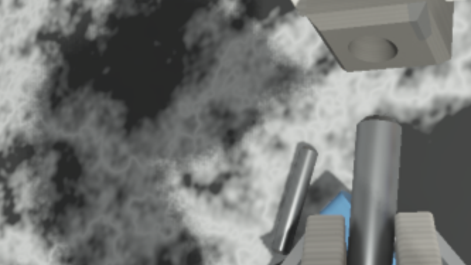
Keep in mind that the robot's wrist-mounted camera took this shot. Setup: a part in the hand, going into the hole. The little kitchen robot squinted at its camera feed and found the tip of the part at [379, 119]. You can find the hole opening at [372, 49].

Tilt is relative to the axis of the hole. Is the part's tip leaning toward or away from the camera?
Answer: It's leaning toward the camera.
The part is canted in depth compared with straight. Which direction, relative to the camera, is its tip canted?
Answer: Toward the camera
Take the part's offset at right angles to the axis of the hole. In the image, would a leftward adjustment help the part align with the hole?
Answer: Yes
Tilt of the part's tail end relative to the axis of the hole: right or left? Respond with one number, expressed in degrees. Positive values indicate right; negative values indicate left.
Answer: 0
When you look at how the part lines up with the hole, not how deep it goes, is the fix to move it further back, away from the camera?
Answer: Yes
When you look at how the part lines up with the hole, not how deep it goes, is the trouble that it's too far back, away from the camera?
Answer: No
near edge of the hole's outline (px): [373, 36]
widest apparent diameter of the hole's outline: 50 px
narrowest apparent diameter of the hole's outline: 26 px
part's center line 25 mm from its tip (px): [370, 247]
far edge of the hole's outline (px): [372, 62]
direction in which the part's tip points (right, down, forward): [0.07, -0.99, 0.16]
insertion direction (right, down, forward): [0.06, -0.95, 0.30]
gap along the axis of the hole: 17 mm
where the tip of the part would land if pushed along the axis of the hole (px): [385, 42]
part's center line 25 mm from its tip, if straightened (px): [370, 242]
